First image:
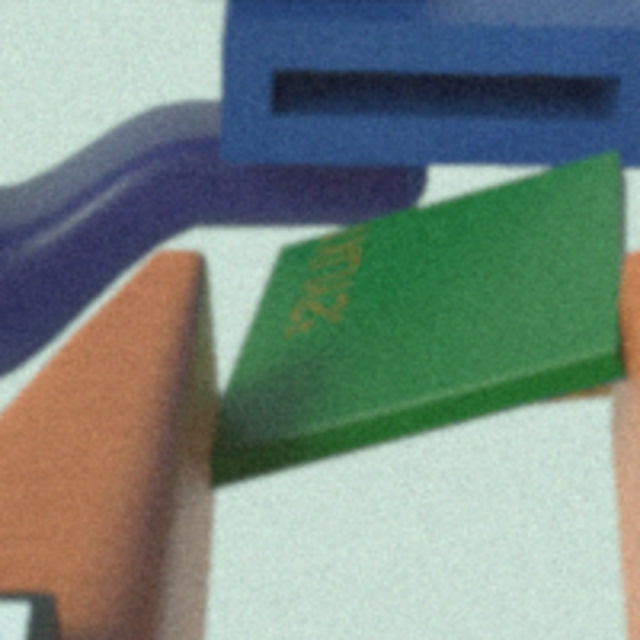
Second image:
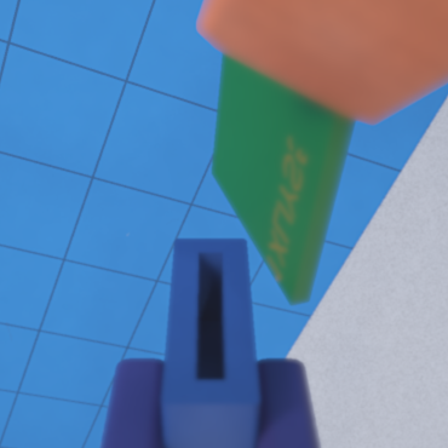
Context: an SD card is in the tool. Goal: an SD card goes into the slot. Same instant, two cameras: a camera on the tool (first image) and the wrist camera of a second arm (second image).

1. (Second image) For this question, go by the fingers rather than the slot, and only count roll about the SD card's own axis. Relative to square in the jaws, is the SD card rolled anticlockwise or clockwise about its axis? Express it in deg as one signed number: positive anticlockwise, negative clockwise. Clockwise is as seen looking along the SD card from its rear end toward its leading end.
19
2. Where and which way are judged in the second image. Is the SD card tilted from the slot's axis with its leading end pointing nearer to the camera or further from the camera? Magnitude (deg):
Further, 8°
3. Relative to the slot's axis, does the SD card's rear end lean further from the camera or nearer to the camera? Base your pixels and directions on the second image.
Nearer
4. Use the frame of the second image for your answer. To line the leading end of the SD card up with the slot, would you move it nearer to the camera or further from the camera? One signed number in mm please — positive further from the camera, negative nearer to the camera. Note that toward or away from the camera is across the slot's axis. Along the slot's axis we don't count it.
0
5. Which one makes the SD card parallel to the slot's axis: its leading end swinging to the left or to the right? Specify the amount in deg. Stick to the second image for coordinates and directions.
Right, 5°
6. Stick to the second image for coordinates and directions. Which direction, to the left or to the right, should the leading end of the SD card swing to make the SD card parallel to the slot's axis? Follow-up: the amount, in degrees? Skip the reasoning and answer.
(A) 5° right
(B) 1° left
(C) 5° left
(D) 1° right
A
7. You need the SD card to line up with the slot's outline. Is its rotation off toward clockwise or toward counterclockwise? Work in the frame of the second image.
It's off toward counterclockwise.
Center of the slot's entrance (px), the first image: (446, 95)
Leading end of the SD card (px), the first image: (451, 211)
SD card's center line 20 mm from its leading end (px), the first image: (427, 331)
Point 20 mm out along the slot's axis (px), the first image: (469, 169)
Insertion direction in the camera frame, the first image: [-0.06, -0.21, 0.98]
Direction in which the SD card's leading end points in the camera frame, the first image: [0.09, -0.28, 0.96]
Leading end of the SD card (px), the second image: (255, 232)
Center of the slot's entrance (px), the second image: (210, 308)
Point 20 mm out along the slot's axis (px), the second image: (210, 168)
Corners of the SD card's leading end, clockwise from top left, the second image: (211, 174), (226, 171), (308, 302), (290, 306)
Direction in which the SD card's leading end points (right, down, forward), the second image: [-0.08, 0.74, 0.67]
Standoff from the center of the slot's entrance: 12 mm
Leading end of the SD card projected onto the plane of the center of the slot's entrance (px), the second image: (251, 309)
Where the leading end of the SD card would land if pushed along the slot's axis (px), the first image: (439, 164)
